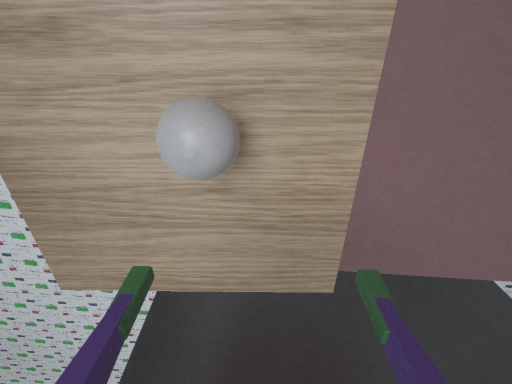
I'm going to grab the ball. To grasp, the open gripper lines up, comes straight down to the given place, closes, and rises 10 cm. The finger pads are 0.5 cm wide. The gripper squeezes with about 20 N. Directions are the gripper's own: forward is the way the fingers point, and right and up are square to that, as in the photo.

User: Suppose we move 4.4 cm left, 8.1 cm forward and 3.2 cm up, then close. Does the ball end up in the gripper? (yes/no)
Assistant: no

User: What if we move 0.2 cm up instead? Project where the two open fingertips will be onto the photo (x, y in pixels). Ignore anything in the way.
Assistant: [153, 269] and [356, 272]

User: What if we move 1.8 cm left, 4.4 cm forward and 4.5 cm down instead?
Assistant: [161, 270] and [297, 272]

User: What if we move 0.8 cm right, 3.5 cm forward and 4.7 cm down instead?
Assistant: [196, 282] and [337, 284]

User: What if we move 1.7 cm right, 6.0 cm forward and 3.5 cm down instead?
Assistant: [213, 245] and [343, 247]
